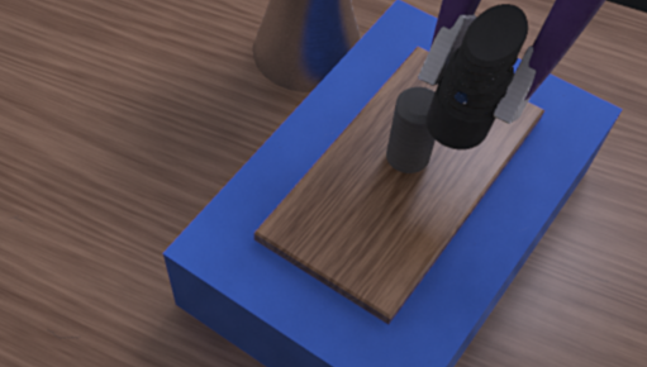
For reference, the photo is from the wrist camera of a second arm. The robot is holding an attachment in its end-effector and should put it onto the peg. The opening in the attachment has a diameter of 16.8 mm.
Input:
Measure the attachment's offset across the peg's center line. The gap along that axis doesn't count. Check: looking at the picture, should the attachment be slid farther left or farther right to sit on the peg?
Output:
Farther left
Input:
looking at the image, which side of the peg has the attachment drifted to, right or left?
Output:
right
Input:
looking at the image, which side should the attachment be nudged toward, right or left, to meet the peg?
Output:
left
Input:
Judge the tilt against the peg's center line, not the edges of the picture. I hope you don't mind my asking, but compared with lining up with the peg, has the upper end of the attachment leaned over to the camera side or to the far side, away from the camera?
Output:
Camera side
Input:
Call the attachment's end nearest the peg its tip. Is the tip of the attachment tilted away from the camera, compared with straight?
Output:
Yes
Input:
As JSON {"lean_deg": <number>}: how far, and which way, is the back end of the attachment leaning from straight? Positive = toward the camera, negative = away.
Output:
{"lean_deg": 2}
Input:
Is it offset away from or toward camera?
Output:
Toward
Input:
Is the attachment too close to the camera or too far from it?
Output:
Too close
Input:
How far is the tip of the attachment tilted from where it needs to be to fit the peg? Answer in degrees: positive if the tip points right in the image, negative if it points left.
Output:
-4°
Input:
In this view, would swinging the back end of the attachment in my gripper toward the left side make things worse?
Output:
No
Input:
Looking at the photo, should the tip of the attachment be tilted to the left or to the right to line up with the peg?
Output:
To the right.
